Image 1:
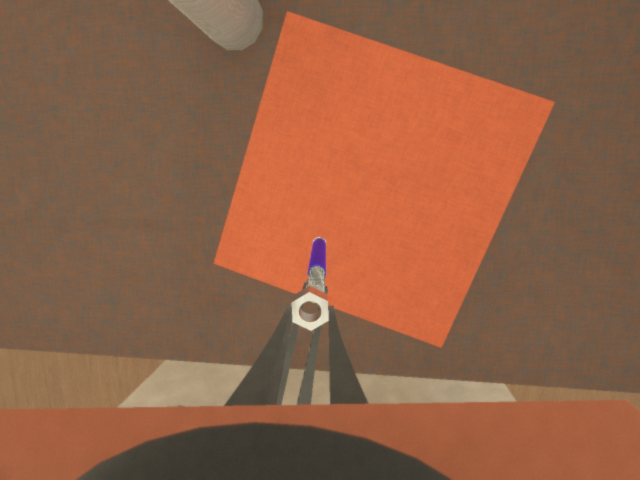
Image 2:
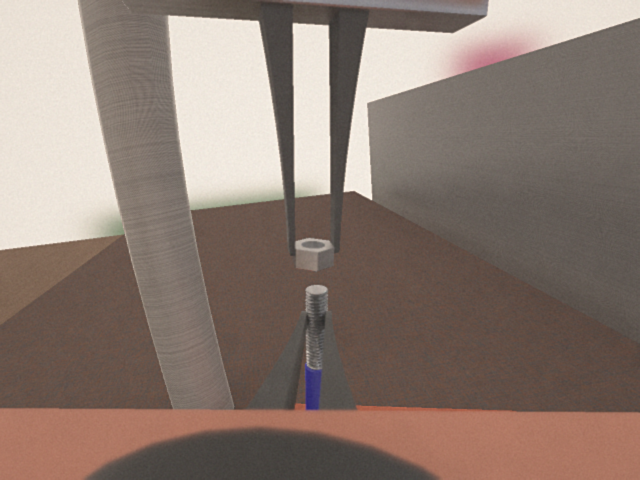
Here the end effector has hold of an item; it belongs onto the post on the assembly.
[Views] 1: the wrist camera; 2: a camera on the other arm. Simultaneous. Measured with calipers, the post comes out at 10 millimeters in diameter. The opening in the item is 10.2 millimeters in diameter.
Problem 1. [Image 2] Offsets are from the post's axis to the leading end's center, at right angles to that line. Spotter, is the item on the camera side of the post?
Yes
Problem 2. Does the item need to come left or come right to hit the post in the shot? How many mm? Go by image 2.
Right, 1.7 mm
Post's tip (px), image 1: (315, 294)
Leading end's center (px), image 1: (310, 303)
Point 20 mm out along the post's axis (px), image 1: (313, 308)
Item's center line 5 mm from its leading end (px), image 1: (310, 308)
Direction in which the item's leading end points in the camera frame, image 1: [-0.01, -0.24, 0.97]
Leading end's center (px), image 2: (312, 263)
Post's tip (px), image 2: (316, 288)
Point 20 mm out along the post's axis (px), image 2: (316, 245)
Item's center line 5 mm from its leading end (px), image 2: (312, 252)
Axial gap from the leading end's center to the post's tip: 12.1 mm
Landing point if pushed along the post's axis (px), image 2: (312, 289)
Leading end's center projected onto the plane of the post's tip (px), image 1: (311, 295)
